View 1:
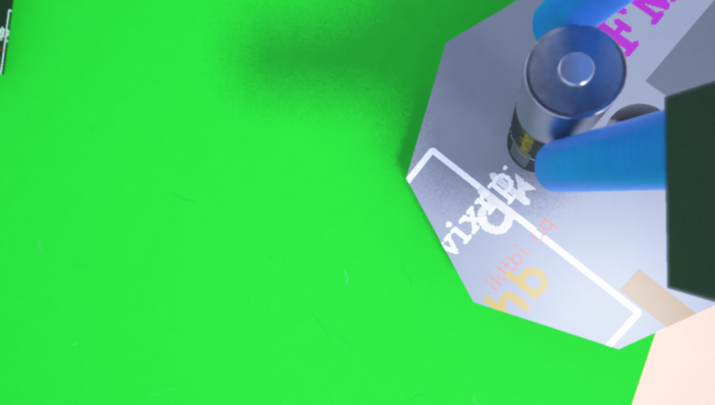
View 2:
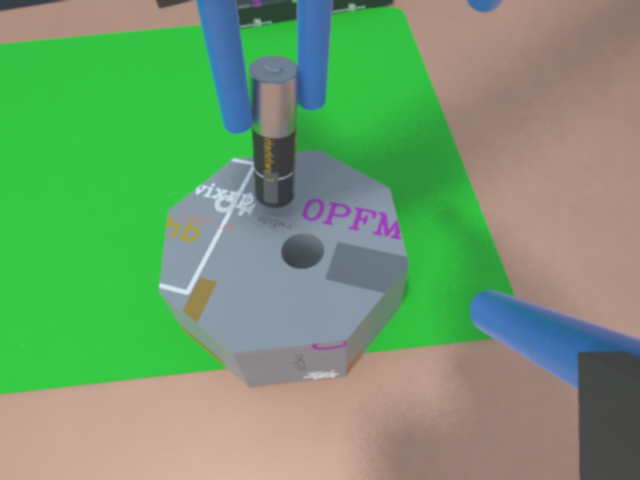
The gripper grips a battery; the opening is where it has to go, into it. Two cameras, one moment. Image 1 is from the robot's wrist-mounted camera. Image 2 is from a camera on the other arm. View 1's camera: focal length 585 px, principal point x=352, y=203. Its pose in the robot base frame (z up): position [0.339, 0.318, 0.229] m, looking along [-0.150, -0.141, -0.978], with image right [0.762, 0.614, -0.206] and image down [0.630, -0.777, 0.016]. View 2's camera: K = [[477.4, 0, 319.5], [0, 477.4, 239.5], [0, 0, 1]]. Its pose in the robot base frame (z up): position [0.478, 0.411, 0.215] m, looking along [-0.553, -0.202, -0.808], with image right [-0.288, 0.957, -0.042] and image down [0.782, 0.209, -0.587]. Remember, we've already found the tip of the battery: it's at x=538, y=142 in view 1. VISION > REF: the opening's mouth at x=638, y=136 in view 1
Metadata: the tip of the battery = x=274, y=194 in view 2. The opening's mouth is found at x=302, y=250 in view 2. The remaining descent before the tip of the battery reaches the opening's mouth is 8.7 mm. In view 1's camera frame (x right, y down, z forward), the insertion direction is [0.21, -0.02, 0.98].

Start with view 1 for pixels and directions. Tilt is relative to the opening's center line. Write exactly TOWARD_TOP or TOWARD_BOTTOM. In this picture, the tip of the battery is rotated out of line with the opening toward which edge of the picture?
TOWARD_BOTTOM

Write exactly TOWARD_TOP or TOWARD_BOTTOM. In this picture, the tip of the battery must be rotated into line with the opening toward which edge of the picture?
TOWARD_TOP

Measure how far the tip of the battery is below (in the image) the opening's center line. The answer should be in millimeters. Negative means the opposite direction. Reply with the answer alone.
2.0

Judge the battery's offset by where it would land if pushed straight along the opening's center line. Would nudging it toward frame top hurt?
No

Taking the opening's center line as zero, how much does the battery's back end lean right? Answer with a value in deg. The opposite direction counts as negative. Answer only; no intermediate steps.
0
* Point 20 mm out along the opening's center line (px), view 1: x=659, y=129
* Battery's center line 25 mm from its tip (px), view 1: x=549, y=122
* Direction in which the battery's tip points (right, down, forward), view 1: [0.21, 0.10, 0.97]
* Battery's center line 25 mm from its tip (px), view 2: x=274, y=153
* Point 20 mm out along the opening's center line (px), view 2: x=299, y=223
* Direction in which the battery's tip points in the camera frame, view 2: [-0.07, 0.62, 0.78]
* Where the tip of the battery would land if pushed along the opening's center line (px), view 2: x=277, y=206
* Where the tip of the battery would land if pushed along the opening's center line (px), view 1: x=535, y=144
